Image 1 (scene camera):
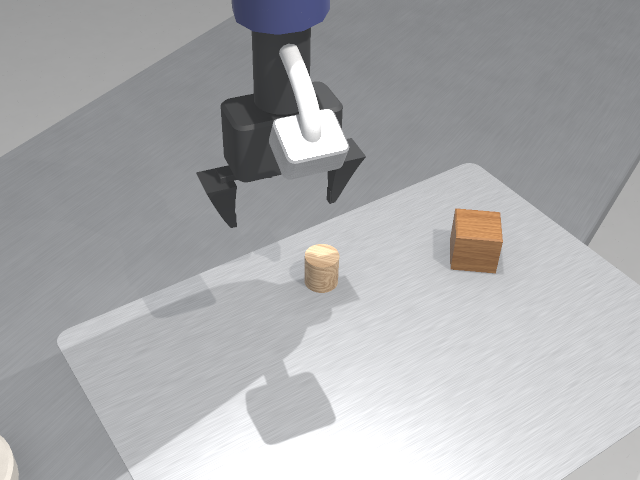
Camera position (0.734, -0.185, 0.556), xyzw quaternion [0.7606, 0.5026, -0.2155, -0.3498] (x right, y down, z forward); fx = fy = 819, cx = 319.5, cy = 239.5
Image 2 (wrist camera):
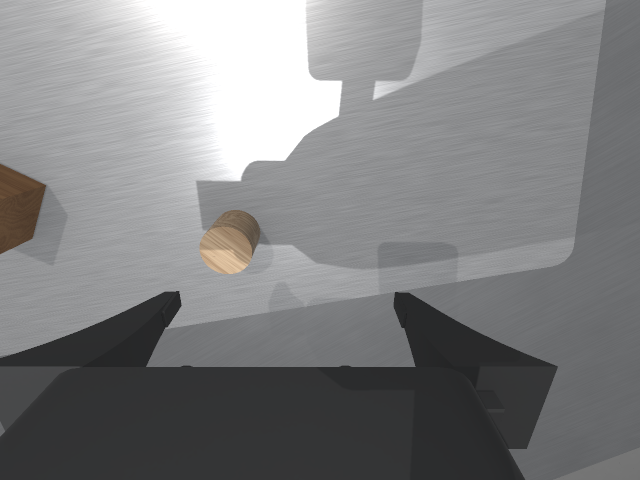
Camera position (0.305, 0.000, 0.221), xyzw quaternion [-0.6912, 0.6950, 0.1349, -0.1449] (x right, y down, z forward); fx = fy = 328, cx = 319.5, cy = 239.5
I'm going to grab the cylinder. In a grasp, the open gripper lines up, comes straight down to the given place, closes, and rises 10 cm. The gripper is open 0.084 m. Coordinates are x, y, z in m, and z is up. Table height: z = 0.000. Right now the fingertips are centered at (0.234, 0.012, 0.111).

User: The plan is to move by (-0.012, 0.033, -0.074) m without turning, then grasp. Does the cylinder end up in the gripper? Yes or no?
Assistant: No

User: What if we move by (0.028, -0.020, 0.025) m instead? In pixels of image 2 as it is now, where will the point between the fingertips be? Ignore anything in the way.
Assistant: (347, 262)

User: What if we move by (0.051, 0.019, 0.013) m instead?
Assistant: (213, 178)

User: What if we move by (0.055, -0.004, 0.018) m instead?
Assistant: (287, 165)

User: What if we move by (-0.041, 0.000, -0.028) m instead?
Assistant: (295, 335)

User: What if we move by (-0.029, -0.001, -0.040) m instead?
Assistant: (297, 303)

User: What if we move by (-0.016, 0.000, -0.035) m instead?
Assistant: (294, 288)

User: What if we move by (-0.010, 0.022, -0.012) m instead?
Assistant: (241, 302)

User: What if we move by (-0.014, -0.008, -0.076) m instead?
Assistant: (311, 249)
